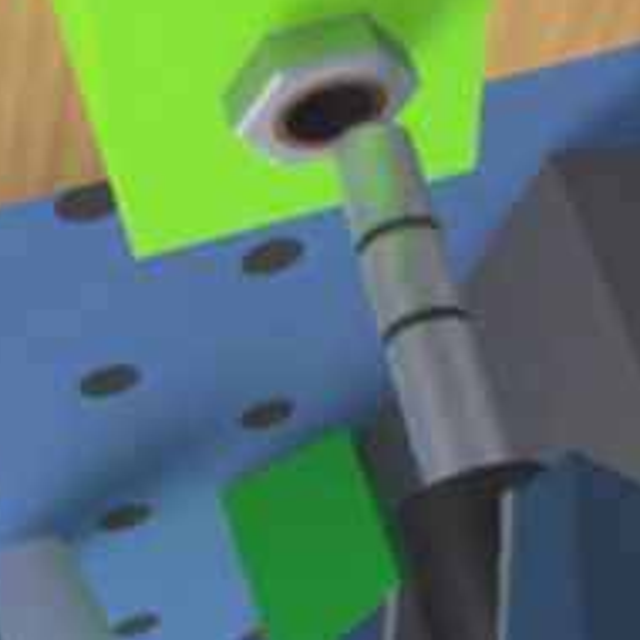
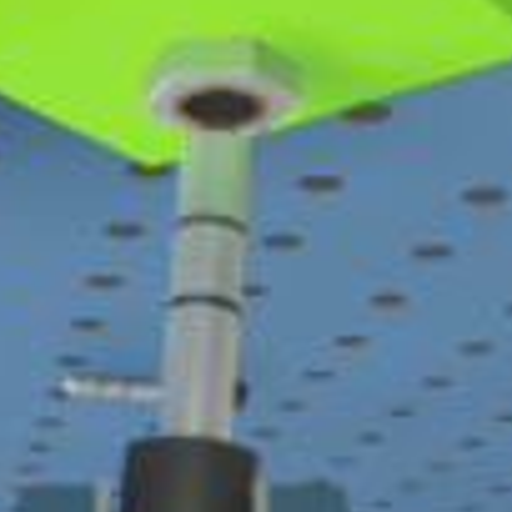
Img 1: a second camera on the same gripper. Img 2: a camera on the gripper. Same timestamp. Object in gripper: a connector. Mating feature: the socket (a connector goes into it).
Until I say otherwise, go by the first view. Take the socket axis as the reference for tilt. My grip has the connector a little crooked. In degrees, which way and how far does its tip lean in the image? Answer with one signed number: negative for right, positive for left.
-4°

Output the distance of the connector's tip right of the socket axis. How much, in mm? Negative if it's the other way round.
2

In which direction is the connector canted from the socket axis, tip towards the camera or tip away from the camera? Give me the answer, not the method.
towards

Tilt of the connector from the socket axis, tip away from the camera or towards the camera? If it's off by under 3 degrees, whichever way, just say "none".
none

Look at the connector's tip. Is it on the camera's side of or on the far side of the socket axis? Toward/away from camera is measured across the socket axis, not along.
far side

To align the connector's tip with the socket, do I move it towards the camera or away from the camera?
towards
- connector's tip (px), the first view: (367, 135)
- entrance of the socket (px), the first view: (330, 113)
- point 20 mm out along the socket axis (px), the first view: (416, 340)
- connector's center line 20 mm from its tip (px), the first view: (438, 370)
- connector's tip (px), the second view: (218, 135)
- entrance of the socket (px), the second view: (220, 107)
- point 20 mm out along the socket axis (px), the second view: (219, 319)
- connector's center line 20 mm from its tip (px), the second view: (201, 343)
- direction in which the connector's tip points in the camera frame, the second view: [0.07, -0.95, 0.32]
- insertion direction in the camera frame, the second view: [0.00, -0.96, 0.29]
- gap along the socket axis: 1 mm
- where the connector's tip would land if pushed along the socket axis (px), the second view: (218, 122)
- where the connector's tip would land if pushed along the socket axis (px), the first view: (362, 120)

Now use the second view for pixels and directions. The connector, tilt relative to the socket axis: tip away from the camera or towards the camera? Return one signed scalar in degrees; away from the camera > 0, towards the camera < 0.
1

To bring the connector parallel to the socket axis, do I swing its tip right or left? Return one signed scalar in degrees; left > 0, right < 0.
4
